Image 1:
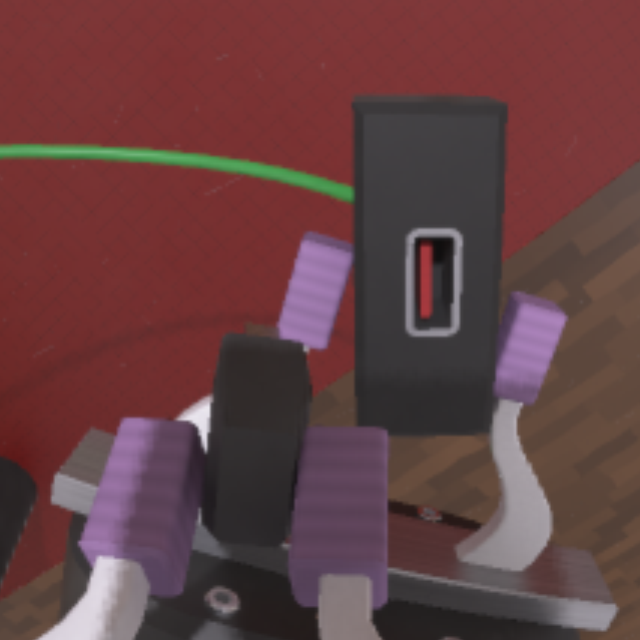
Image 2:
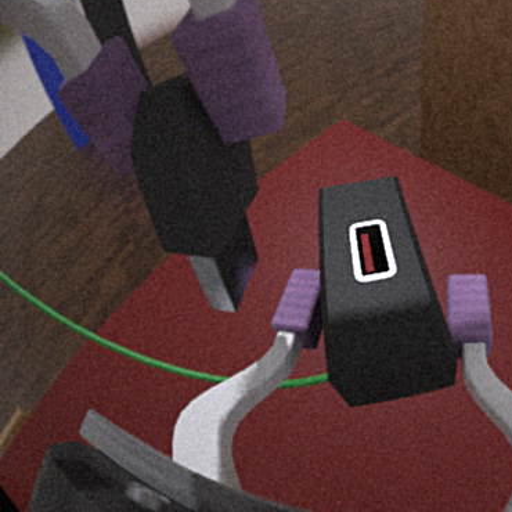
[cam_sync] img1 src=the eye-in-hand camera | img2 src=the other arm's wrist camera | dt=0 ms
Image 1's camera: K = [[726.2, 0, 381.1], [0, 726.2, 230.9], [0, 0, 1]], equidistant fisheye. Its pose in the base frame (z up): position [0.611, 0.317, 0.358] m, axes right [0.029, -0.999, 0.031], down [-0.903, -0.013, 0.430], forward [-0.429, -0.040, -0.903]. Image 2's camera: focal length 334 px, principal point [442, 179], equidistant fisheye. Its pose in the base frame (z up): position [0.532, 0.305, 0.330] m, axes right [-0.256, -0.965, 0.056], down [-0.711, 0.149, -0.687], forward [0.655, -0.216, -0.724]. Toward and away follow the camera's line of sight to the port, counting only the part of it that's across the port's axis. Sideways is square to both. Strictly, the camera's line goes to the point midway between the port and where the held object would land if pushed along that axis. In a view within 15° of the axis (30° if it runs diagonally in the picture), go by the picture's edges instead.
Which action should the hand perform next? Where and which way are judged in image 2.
Swing the held connector's tail end 8° left and 4° toward the camera, pivoting on its leading end. Turn it 10° counterclockwise, as seen from its tail end. Shift the held connector 24.1 mm right and 1.9 mm away from the camera. Then guide it straight in.

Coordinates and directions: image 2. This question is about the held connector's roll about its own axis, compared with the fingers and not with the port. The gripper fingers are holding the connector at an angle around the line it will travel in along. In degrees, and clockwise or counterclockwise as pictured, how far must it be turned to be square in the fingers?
9 degrees, counterclockwise

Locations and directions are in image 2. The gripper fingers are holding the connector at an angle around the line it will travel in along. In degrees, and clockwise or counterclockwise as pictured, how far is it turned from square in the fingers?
9 degrees, clockwise
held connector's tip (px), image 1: [256, 370]
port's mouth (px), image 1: [433, 283]
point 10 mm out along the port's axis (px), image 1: [442, 311]
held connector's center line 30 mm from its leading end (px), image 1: [254, 483]
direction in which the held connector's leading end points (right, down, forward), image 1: [-0.16, -0.14, 0.98]
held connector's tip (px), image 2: [236, 282]
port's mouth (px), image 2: [371, 248]
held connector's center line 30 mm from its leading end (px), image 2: [186, 88]
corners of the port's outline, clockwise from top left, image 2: [354, 227], [379, 223], [391, 271], [361, 277]
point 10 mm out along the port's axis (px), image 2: [363, 206]
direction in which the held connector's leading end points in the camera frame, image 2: [-0.09, 0.88, 0.47]
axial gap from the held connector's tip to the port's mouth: 6.5 mm
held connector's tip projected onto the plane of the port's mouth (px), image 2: [252, 306]
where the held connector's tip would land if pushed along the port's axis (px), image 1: [262, 349]

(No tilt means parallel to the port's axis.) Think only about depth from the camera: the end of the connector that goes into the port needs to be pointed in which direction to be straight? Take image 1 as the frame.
Toward the camera

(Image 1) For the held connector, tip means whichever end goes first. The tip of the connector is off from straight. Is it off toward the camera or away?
away
